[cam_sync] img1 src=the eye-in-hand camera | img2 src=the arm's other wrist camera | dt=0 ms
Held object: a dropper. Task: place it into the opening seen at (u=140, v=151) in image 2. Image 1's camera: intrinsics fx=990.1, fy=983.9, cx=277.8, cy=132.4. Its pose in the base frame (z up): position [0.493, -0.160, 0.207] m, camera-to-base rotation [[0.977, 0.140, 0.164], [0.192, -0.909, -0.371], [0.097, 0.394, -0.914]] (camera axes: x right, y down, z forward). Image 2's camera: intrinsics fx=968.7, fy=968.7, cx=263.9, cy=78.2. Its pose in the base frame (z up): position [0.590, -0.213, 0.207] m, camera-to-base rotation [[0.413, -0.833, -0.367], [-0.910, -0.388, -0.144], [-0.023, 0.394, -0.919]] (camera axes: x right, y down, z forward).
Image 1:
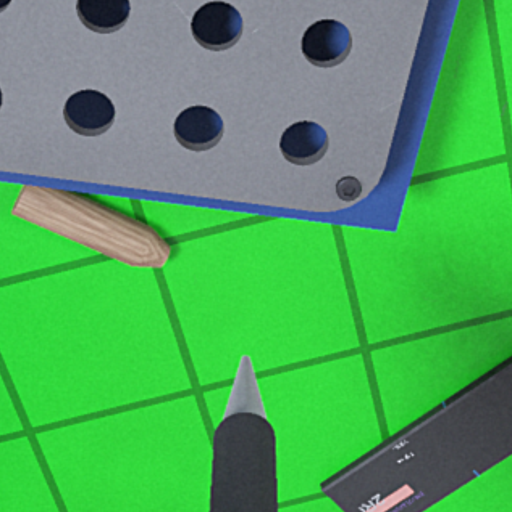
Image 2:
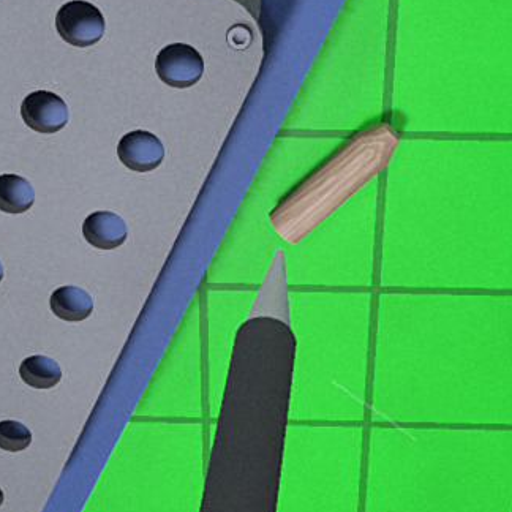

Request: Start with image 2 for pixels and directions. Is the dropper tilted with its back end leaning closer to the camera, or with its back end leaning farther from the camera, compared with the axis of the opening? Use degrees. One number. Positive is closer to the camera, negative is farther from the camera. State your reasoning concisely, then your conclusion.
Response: If it were straight, the dropper would be seen about 33° from end-on
It's seen about 37° from end-on
Its back end leans 37 - 33 = 4° farther from the camera, so its tip points closer to the camera
=> -4
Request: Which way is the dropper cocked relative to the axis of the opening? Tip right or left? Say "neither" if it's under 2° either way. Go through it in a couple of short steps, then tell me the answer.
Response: Tip at x=280, y=252
30 mm back along its center line: x=255, y=404
If it were straight, that would be at x=278, y=394
The difference has a component of 20.2 px left
At about 8.41 px/mm, that's 20.2 / 8.41 = 2.4 mm
Its back end leans asin(2.4 / 30) = 5° that way, so its tip points right
=> right
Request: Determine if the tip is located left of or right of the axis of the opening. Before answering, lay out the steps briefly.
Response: Tip at x=280, y=252, opening at x=140, y=151
Gap along the axis ≈ 31.1 mm
Pushed straight in, it lands at x=281, y=154
Its miss has a component of 139.5 px right
Scale that way ≈ 5.68 px/mm
Offset = 139.5 / 5.68 = 24.6 mm
=> right
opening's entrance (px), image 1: x=198, y=128
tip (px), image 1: x=245, y=359
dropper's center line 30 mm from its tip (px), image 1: x=243, y=495
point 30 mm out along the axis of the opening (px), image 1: x=203, y=212
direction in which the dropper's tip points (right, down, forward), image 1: [-0.02, -0.33, 0.95]
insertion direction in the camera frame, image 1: [-0.10, -0.39, 0.91]
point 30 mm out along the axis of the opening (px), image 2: x=112, y=245
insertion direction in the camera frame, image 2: [0.02, -0.39, 0.92]
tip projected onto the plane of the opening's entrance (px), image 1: x=234, y=253
